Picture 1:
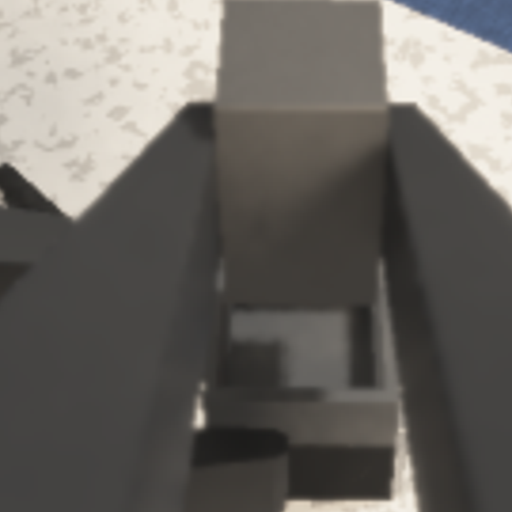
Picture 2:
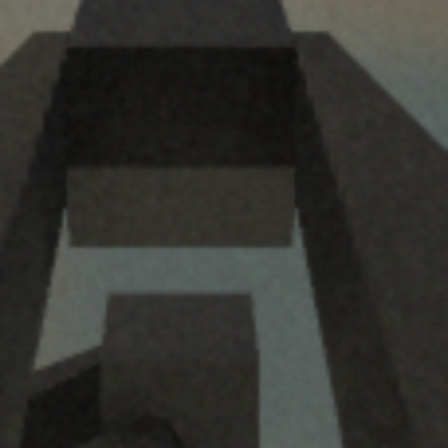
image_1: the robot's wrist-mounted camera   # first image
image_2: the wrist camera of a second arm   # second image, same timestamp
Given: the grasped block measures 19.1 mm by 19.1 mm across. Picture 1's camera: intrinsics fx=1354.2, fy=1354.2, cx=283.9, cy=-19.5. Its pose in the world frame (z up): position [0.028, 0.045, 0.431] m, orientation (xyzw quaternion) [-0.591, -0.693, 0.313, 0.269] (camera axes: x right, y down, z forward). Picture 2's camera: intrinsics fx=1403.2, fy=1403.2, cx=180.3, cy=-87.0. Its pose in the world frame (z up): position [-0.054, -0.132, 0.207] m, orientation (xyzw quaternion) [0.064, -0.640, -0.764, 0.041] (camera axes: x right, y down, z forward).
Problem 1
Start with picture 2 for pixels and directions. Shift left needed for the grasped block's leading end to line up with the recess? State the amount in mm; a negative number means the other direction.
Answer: -0.1
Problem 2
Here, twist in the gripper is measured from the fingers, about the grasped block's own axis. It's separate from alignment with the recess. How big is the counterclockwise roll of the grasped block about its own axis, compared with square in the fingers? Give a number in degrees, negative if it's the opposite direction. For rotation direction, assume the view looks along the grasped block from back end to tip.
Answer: 0
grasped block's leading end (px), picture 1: (301, 245)
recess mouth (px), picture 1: (300, 320)
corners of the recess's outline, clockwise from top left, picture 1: (231, 262), (370, 263), (376, 383), (224, 381)
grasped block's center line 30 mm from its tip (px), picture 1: (301, 77)
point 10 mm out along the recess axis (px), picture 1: (301, 273)
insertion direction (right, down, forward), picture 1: [0.00, 0.78, 0.62]
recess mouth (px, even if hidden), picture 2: (180, 206)
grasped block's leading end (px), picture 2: (179, 325)
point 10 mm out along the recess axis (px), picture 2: (180, 282)
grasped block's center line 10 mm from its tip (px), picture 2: (179, 399)
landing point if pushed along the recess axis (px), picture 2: (179, 206)
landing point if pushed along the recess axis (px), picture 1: (300, 320)
